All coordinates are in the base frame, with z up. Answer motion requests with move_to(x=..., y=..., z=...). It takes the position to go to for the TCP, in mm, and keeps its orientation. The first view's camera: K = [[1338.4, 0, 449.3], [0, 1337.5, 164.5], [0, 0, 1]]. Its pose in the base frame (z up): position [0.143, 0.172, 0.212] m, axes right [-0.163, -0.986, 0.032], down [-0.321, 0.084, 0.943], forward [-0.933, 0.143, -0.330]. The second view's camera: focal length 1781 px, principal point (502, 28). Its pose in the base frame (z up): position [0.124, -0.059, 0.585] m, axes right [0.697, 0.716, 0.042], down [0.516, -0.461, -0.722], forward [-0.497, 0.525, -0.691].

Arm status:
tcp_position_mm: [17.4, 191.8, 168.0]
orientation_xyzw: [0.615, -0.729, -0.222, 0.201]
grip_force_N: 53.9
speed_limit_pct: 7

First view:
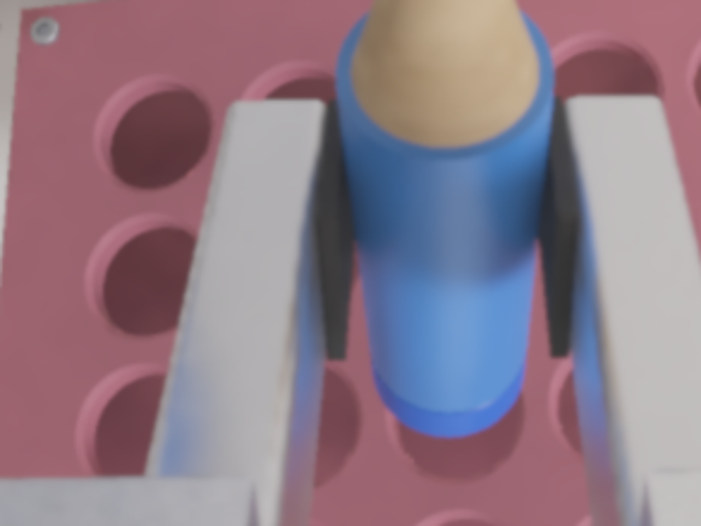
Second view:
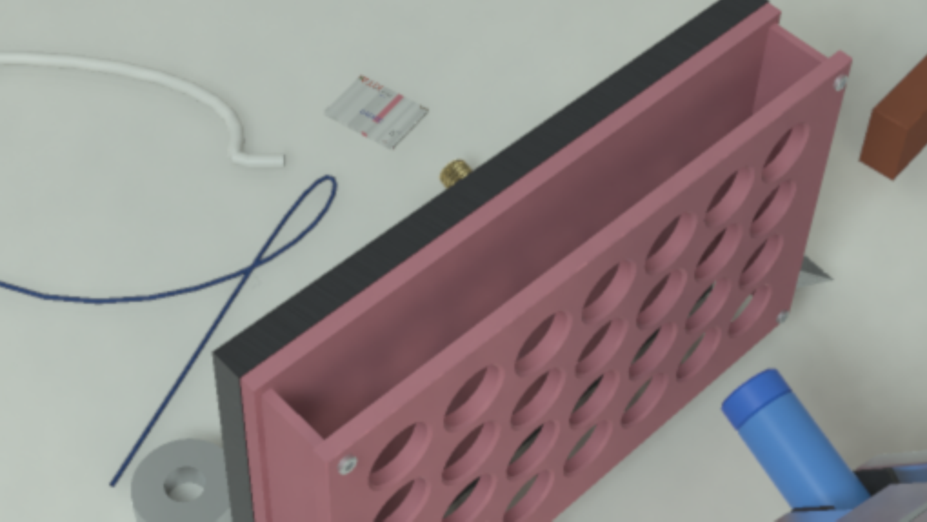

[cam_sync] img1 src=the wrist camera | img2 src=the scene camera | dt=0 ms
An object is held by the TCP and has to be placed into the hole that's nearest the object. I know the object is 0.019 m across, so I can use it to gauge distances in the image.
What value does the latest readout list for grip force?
53.9 N
